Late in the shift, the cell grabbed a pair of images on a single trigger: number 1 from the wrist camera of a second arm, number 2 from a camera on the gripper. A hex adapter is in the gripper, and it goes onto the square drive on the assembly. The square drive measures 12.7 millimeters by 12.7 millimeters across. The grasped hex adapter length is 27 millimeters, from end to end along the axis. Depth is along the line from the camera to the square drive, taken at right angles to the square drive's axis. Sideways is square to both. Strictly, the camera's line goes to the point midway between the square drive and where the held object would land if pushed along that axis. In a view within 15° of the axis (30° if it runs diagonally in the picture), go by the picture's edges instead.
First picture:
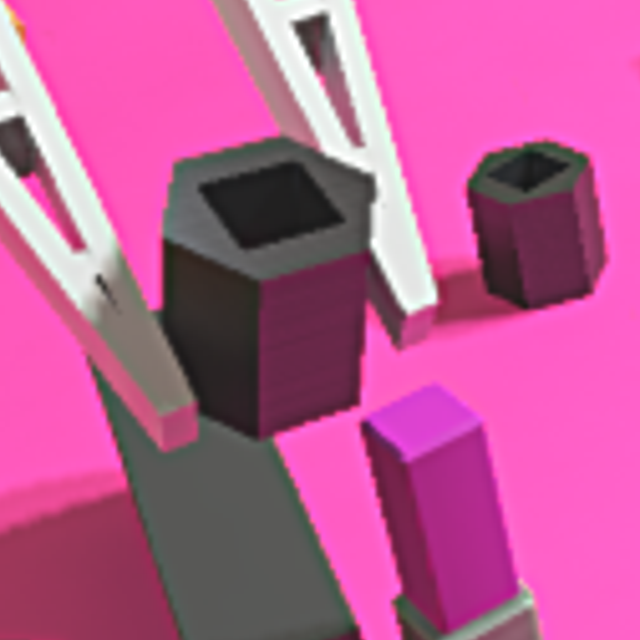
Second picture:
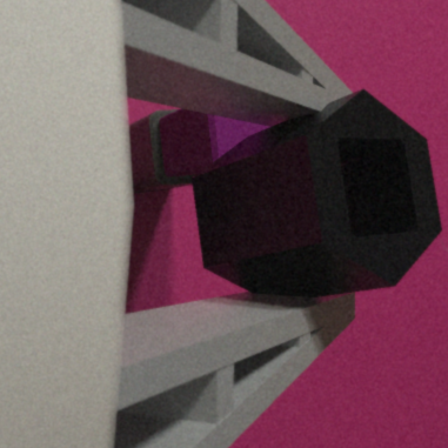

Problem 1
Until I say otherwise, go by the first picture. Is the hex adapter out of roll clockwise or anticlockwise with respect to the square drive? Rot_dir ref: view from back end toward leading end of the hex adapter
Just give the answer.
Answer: clockwise
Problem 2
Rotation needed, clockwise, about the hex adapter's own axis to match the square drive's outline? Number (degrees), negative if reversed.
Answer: -2
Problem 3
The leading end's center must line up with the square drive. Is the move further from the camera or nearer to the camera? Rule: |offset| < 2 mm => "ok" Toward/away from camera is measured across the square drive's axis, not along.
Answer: ok
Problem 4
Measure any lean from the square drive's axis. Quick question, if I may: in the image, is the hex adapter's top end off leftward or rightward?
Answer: It is off 12° rightward.
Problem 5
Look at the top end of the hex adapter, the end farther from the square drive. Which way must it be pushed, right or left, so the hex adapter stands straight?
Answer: Left
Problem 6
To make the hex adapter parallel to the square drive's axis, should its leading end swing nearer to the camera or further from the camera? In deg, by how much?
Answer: nearer, 12°
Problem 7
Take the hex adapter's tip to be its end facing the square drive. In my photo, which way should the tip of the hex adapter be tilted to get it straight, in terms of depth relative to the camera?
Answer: Toward the camera
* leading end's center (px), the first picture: (267, 365)
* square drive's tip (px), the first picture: (419, 416)
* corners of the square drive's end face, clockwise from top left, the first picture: (363, 416), (434, 381), (476, 416), (403, 452)
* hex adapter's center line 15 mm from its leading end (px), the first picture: (269, 278)
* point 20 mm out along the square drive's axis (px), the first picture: (390, 292)
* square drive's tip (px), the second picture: (244, 128)
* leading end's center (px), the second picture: (258, 219)
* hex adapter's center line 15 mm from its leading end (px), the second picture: (320, 202)
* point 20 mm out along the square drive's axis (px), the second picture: (292, 113)
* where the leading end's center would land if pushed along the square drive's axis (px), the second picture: (227, 220)
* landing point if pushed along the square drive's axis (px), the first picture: (292, 453)
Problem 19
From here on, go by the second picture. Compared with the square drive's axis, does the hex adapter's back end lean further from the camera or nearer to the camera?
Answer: further
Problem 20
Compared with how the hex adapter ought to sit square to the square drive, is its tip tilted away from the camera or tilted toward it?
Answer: Toward it
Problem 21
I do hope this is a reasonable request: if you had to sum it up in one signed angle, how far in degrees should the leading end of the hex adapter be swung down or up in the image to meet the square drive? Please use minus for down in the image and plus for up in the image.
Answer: +6°
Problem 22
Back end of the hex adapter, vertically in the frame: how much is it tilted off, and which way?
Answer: 6°, up
